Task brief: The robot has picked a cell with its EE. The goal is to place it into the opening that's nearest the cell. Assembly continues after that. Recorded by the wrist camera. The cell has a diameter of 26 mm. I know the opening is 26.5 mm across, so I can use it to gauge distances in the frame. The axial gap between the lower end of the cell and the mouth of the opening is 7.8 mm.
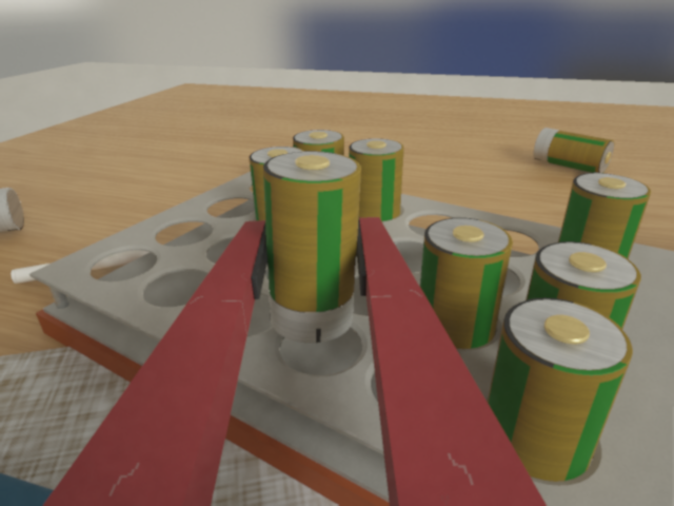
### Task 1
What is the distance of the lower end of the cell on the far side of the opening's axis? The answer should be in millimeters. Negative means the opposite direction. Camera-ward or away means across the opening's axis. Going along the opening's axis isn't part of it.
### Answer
3.4
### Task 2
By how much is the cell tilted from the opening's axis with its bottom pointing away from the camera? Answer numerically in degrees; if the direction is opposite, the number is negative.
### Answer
-1.1
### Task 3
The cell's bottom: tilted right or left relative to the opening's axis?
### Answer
left
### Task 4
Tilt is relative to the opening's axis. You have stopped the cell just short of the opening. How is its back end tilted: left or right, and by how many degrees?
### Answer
Right, 2.8°
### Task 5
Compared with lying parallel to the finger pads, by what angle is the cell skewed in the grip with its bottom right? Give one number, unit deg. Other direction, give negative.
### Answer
-3.3
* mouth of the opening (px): (321, 343)
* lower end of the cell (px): (311, 317)
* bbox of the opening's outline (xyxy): [279, 317, 362, 372]
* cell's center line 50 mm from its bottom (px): (312, 164)
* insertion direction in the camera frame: [0.02, 0.87, 0.50]
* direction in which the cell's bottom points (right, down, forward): [-0.03, 0.88, 0.48]
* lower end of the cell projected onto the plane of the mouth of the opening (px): (312, 336)
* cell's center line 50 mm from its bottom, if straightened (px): (303, 166)
